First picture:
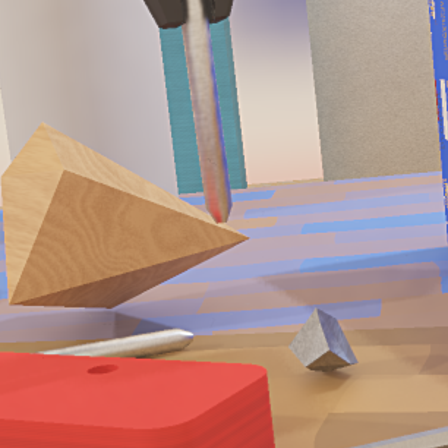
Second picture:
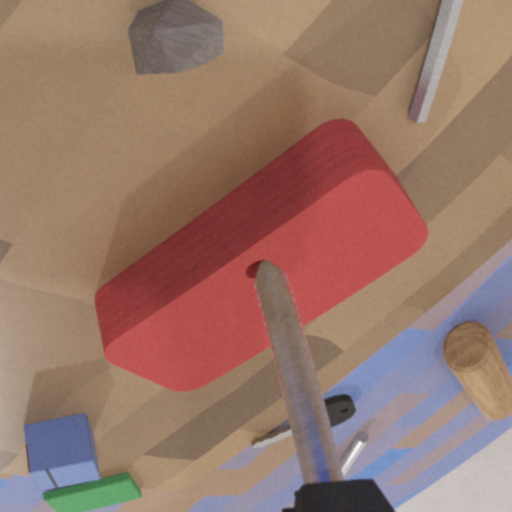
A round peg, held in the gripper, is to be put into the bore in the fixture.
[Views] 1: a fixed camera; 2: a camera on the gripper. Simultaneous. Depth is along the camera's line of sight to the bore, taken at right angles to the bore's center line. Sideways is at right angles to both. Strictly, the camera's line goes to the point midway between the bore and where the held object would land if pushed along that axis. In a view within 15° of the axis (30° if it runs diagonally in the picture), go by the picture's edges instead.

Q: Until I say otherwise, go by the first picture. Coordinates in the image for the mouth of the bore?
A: (103, 369)
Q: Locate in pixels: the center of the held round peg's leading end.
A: (221, 222)
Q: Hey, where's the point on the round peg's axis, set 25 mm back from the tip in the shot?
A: (208, 122)
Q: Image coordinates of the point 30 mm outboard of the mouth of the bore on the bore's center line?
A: (86, 246)
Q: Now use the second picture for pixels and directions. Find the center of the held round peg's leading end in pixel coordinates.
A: (266, 264)
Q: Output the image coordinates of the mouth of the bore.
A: (258, 269)
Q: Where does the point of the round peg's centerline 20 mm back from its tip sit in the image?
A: (290, 348)
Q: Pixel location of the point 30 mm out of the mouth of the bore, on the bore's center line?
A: (294, 362)
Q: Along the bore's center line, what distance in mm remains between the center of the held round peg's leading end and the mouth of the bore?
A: 27.8 mm
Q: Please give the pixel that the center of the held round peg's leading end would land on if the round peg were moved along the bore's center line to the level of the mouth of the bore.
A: (227, 171)
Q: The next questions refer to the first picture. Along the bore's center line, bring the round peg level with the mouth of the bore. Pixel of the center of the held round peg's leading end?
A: (233, 330)
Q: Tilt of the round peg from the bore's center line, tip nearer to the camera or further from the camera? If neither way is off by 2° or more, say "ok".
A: Nearer
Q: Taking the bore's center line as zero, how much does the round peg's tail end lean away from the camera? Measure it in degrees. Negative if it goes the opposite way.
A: 4.5
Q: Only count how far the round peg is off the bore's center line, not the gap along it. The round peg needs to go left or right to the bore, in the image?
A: Left
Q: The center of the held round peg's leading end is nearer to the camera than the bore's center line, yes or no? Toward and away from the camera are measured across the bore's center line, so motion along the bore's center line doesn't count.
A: No
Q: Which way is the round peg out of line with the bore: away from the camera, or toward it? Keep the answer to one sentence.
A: It is out of line away from the camera.
